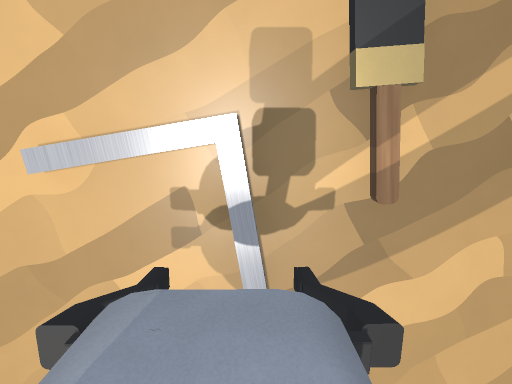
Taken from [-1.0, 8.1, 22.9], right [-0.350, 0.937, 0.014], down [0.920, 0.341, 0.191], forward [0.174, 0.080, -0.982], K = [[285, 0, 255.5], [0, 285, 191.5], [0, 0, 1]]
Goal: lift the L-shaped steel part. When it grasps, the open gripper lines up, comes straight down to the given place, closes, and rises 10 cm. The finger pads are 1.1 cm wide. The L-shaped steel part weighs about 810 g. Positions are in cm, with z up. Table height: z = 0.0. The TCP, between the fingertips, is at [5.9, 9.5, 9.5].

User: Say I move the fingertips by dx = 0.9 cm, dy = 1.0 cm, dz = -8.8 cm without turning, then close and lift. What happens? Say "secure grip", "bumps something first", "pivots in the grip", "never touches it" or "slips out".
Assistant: pivots in the grip
